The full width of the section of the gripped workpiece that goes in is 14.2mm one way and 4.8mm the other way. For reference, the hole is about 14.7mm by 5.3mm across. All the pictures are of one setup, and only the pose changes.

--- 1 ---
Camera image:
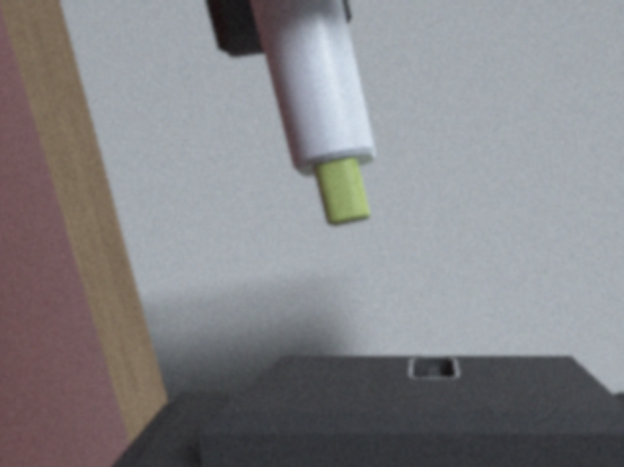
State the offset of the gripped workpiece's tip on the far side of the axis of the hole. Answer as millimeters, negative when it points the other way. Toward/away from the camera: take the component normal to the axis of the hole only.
0.8
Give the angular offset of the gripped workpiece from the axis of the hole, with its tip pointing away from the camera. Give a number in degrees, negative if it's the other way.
-1
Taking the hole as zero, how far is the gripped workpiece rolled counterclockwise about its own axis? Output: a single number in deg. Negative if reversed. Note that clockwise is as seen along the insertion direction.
3
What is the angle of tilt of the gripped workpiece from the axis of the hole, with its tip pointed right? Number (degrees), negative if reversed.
12
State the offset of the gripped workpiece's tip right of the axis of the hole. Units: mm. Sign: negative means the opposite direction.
-10.0
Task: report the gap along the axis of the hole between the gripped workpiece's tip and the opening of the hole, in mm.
17.5 mm

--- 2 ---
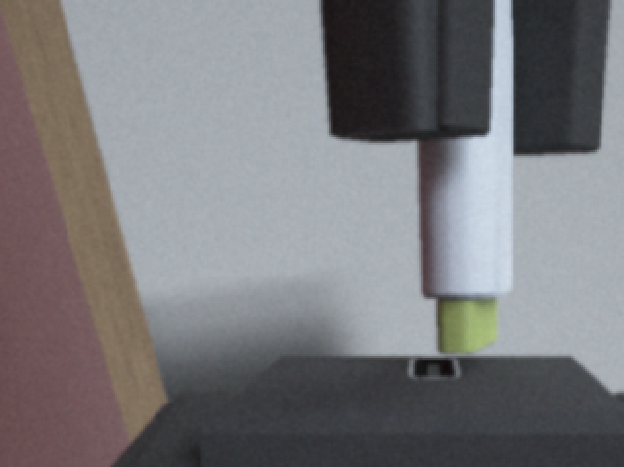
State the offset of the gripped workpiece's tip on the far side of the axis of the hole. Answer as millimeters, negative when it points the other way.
1.4
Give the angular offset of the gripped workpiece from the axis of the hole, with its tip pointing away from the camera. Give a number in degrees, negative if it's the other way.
-2
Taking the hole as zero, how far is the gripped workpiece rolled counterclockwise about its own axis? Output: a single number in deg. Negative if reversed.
-17
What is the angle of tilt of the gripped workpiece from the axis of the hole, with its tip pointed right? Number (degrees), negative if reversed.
2
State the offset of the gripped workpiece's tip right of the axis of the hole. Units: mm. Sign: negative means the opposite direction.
4.3
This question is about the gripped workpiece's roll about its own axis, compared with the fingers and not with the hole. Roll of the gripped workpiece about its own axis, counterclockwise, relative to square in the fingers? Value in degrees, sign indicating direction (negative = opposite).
22
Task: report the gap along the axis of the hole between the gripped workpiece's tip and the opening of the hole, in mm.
2.4 mm

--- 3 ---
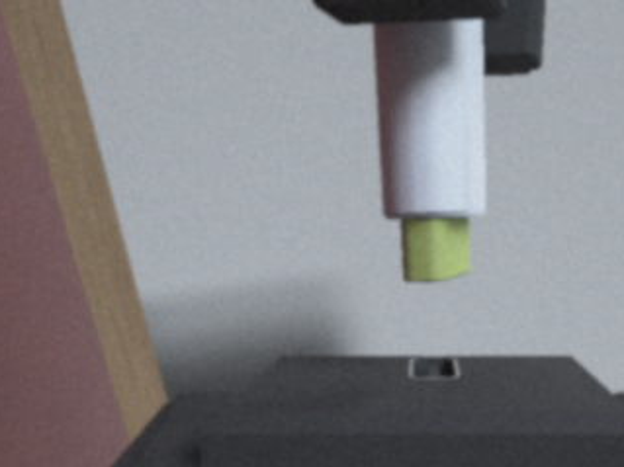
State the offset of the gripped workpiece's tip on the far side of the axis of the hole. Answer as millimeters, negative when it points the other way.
-6.6
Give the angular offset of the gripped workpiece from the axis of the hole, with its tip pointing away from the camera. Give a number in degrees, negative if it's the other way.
0
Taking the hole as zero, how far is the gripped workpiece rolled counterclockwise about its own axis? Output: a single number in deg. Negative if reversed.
-16
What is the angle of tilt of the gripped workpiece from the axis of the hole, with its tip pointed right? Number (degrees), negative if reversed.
2
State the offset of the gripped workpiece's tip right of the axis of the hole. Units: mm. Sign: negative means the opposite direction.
0.5
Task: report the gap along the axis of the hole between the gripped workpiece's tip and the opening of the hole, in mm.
11.5 mm

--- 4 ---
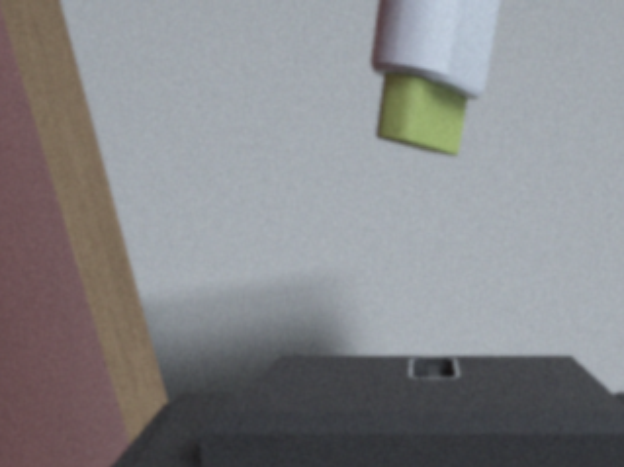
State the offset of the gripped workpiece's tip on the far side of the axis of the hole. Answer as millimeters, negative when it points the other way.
-2.5
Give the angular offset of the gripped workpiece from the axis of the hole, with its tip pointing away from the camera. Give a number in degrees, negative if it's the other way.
3
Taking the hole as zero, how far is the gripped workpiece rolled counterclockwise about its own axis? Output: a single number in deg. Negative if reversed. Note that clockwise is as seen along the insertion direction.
-25
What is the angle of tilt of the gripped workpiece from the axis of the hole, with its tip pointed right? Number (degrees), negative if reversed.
-10
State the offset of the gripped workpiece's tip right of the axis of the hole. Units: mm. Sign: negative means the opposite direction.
-1.8
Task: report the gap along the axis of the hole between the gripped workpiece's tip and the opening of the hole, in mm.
25.5 mm

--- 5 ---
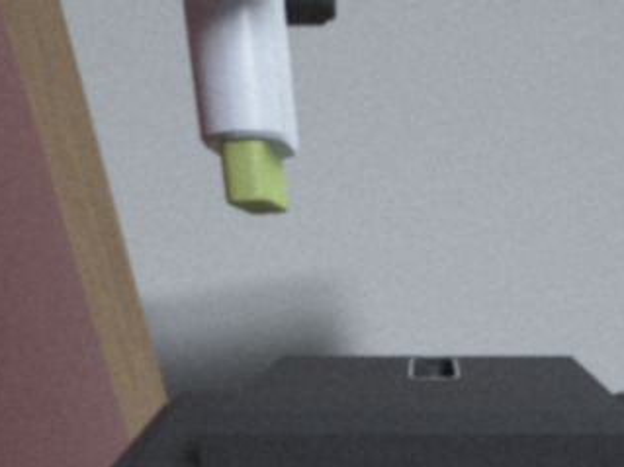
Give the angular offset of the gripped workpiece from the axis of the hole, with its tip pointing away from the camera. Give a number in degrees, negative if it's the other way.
-5
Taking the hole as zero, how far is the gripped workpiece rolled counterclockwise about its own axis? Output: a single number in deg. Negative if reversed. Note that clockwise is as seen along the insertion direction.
0
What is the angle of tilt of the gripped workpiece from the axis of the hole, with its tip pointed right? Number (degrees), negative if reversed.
4
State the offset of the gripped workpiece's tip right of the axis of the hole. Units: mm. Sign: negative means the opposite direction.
-20.5
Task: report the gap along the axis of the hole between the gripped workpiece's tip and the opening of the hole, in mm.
19.0 mm

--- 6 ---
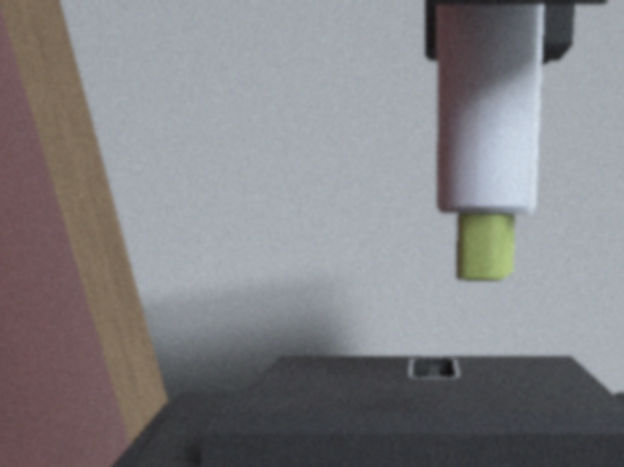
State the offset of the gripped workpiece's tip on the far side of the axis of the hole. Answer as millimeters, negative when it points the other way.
-11.4
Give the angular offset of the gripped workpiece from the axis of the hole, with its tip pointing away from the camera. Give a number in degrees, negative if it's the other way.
0
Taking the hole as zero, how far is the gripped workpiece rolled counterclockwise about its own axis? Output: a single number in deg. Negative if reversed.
-11
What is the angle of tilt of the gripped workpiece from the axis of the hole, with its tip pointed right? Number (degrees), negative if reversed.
0
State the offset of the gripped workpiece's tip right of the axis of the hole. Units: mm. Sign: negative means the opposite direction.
5.9
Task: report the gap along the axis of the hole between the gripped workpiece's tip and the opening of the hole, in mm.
11.9 mm

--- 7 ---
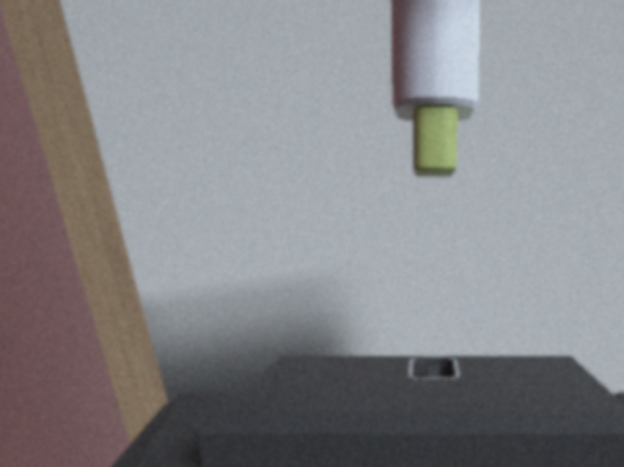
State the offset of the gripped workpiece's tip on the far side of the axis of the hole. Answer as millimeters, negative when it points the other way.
0.0
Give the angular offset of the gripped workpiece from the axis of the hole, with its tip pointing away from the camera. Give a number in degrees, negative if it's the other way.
0
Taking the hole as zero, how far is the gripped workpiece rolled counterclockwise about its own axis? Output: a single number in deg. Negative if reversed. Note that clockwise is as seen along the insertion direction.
0
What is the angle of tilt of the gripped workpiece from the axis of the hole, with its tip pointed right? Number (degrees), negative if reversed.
0
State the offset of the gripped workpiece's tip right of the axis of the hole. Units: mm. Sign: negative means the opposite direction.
0.0
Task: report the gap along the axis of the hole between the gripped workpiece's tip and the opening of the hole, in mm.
22.9 mm

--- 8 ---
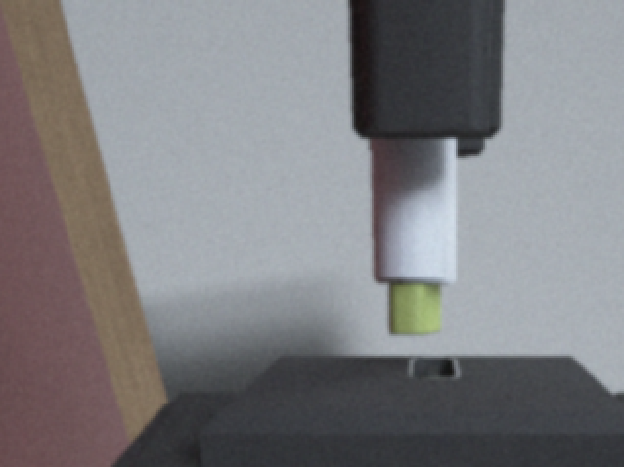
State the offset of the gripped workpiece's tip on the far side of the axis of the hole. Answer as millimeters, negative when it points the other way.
7.5
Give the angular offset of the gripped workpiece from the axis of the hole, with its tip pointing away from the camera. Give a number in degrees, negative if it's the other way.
-5
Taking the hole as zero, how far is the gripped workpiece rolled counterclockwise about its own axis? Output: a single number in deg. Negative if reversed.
-11
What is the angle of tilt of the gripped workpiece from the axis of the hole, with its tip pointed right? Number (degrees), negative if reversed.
0
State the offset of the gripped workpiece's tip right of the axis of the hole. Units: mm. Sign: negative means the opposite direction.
-2.3
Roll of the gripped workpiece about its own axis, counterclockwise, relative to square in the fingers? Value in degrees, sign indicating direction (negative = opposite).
-11
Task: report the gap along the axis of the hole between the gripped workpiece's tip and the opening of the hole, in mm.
3.3 mm
